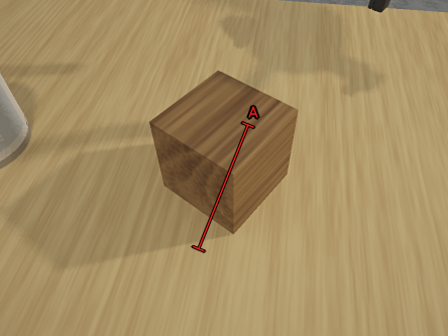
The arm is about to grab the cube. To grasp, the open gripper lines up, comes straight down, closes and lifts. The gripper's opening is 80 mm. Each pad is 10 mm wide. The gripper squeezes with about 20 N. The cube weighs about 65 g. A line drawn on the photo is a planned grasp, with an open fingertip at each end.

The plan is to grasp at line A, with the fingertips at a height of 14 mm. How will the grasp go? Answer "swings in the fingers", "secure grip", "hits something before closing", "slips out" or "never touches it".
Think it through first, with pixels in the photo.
Open fingertips: (198, 248) and (248, 125)
Way in: clear.
The fingers overlap it by 34 mm from their tips.
Width at the pads: 54 mm
Once gripped, the pads press on it about 20° from head-on.
Weight: about 65 g
Center of mass: (225, 150), 4 mm horizontally from the middle of where it's gripped
The pads can hold that.
Answer: secure grip
